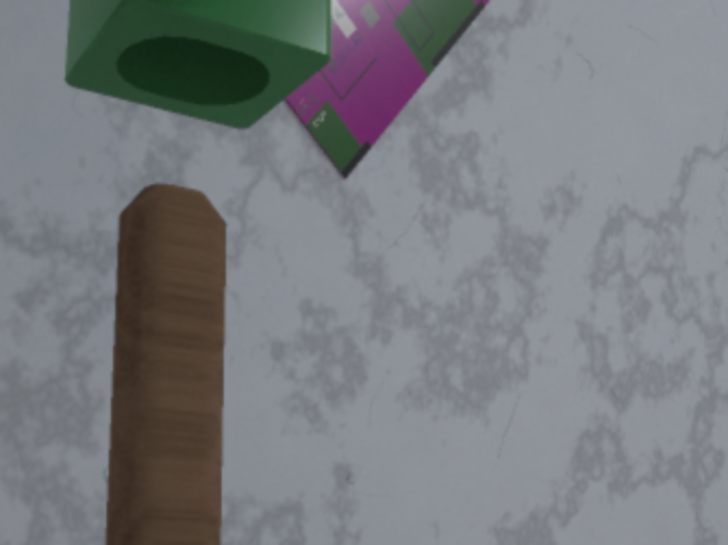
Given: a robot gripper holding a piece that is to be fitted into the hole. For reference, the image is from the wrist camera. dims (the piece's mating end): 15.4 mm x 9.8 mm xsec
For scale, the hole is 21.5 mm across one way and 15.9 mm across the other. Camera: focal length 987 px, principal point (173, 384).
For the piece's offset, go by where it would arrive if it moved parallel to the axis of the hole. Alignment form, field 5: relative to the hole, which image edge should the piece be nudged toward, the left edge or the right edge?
Right edge
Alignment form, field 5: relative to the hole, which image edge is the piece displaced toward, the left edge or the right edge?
Left edge
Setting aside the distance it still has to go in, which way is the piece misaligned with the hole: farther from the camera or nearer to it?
Farther
